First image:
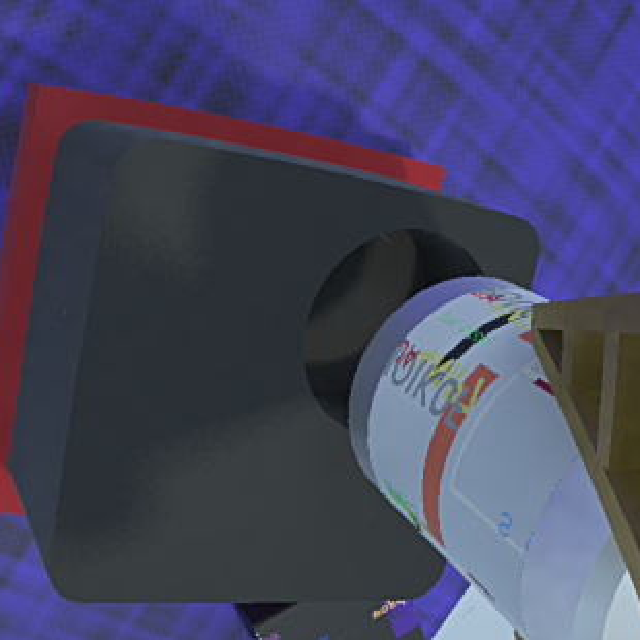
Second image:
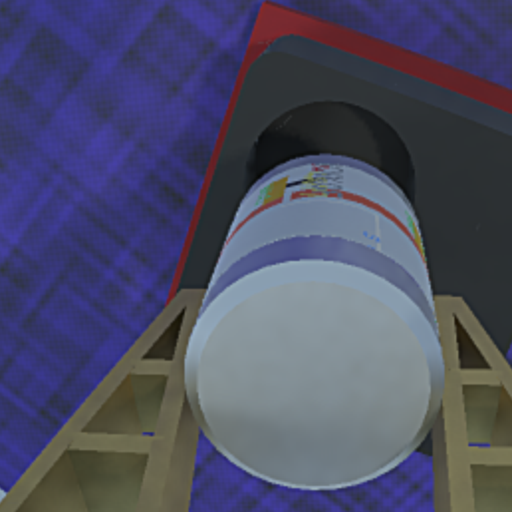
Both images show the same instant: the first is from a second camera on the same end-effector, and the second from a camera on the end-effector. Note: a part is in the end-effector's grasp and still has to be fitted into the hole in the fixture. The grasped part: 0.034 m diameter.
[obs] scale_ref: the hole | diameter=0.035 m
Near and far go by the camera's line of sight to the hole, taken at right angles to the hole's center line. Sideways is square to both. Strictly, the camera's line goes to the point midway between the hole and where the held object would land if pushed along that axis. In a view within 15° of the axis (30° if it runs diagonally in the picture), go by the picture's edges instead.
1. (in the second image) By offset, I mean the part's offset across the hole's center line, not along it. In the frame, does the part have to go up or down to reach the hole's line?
It has to go up in the frame.

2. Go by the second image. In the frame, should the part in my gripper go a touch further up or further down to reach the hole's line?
up

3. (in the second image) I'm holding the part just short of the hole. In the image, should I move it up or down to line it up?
up

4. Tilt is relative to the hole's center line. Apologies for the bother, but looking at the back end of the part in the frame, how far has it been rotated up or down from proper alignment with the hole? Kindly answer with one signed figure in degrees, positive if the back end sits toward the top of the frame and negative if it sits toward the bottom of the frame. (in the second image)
-2.6°
